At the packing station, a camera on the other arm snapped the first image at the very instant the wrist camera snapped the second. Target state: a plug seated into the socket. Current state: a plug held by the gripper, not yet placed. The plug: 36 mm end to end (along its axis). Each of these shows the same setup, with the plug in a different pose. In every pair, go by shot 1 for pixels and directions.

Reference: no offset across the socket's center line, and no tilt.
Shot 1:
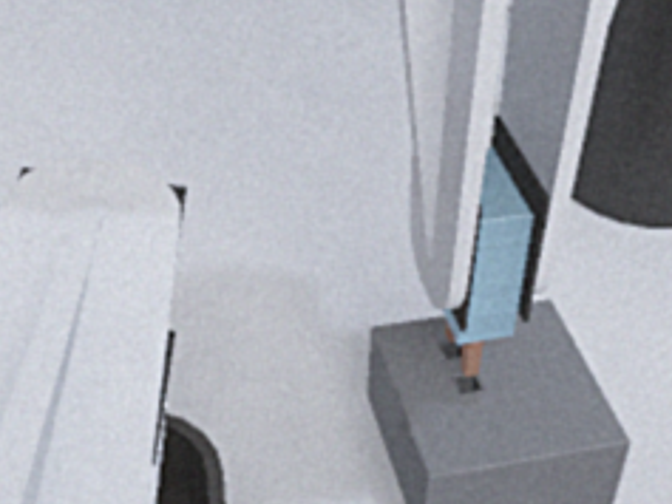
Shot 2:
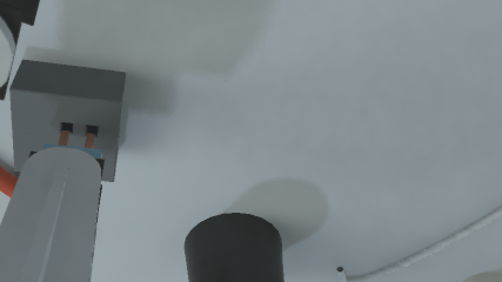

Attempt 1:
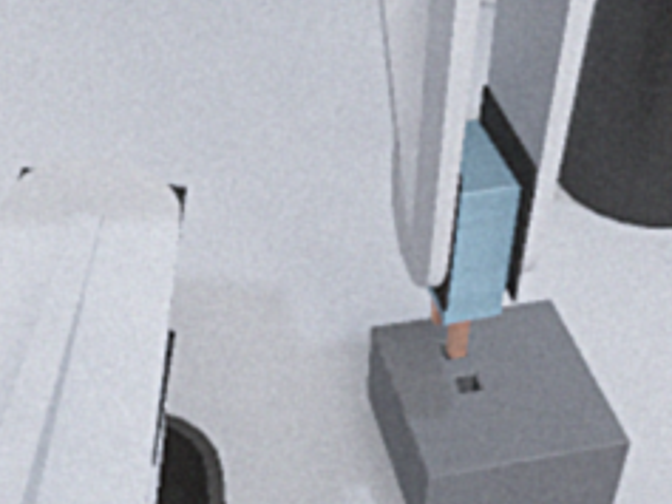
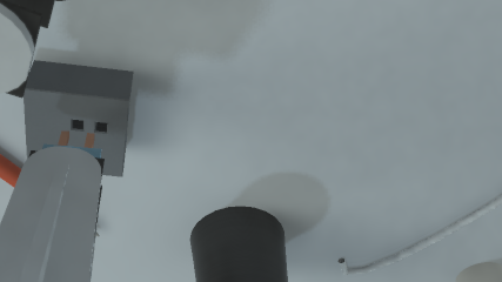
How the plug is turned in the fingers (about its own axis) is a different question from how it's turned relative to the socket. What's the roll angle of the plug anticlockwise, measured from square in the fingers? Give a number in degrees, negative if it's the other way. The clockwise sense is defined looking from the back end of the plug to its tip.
2
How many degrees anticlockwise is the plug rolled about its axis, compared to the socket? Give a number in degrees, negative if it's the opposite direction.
1
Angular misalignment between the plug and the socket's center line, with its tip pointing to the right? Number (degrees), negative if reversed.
0
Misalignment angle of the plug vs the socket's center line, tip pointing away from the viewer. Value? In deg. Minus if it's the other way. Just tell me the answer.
0
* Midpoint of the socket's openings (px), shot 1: (460, 365)
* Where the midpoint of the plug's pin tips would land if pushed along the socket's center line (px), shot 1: (442, 378)
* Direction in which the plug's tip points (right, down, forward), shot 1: [0.00, 0.75, 0.66]
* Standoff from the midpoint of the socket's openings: 10.3 mm

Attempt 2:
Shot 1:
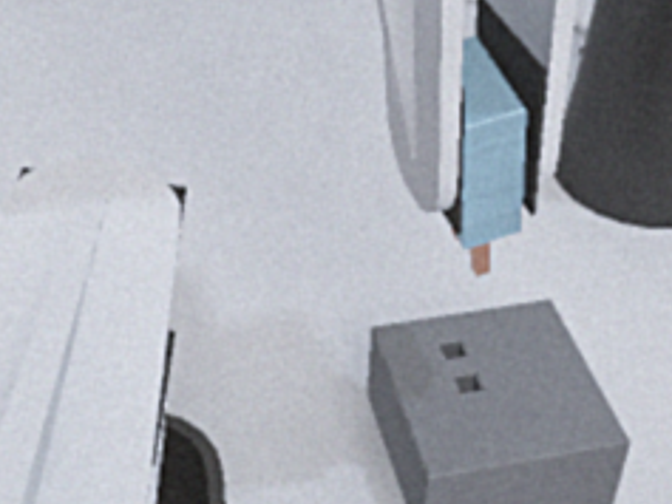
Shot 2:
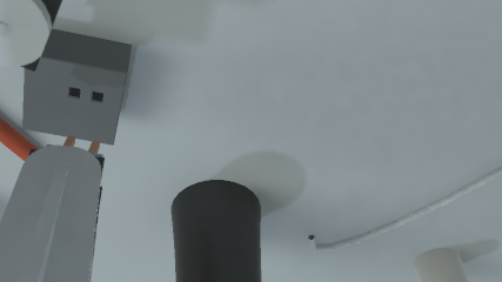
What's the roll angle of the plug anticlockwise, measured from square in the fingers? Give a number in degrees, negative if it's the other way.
0
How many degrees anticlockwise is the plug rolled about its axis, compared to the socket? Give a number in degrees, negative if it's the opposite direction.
4
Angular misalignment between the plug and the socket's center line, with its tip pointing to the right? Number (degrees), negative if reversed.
5
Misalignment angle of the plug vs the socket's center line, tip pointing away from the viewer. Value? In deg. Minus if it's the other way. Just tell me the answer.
10
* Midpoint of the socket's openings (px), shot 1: (460, 365)
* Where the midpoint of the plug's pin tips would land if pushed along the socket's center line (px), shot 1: (457, 354)
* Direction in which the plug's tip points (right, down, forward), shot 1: [0.11, 0.64, 0.76]
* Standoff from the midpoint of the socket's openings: 23.2 mm
